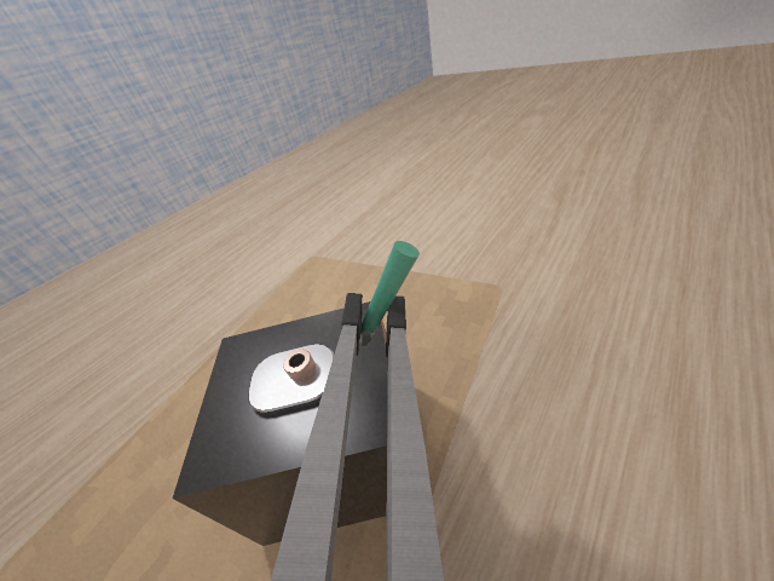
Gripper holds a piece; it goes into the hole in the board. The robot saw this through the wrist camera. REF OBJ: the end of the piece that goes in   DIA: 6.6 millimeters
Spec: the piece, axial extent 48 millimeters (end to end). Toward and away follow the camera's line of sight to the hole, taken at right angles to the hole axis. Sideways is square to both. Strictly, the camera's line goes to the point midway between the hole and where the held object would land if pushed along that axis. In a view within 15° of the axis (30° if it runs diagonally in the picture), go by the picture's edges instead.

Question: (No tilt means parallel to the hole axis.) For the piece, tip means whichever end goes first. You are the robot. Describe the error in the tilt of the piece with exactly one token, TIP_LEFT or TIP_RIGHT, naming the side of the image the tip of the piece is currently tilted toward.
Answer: TIP_LEFT
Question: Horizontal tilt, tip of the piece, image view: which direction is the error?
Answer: Left
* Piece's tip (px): (362, 340)
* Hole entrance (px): (296, 360)
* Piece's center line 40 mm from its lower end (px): (398, 267)
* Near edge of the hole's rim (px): (298, 365)
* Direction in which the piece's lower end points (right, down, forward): [-0.36, 0.74, 0.56]
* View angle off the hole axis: 45 deg
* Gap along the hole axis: 6.2 mm
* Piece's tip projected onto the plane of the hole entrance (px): (365, 349)
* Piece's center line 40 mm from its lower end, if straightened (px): (335, 267)
